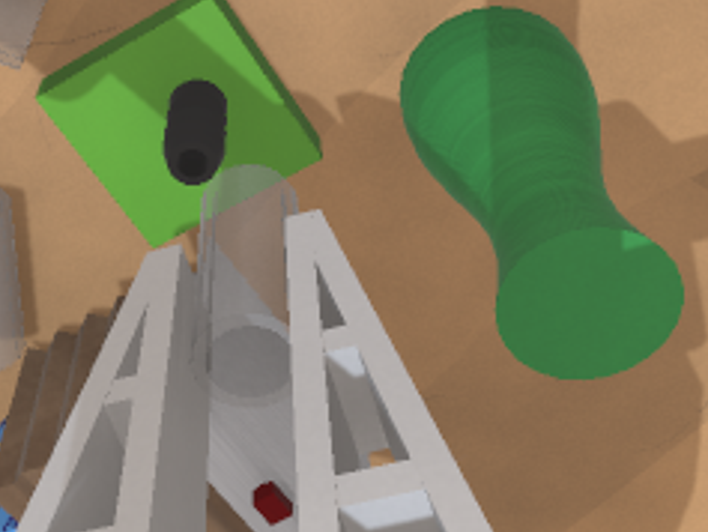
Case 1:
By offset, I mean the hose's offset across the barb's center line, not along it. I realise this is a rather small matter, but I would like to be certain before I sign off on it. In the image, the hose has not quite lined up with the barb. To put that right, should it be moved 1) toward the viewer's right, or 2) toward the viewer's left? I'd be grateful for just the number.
2
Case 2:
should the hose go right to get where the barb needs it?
no
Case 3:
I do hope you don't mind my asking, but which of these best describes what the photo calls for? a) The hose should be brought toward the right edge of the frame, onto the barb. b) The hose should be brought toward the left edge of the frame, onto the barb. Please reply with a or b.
b
